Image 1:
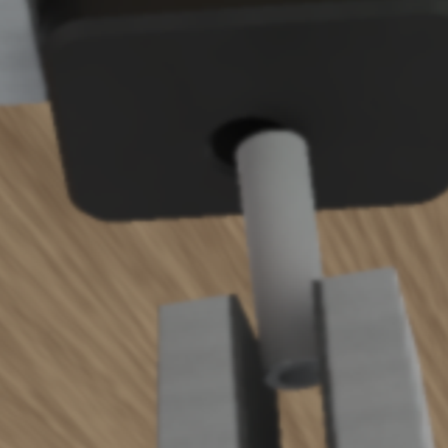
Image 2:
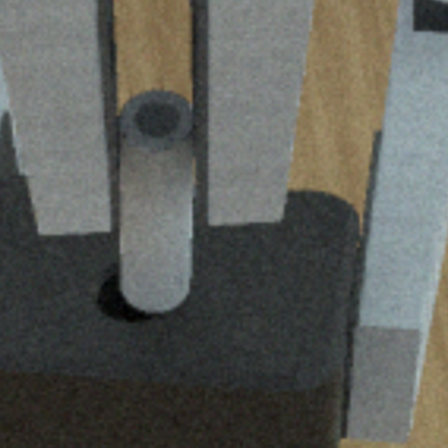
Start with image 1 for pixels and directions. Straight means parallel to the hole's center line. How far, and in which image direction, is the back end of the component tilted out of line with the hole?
3.9° to the right
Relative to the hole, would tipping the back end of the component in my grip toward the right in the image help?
No
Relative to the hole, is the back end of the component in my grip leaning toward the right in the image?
Yes
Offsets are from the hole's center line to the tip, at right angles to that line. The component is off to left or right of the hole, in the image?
Right
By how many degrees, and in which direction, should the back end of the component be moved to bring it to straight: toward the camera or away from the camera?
10.5°, toward the camera
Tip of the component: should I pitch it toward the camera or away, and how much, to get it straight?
Away, 10.5°
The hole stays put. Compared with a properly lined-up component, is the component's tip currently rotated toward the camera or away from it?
The tip is rotated 10.5° toward the camera.
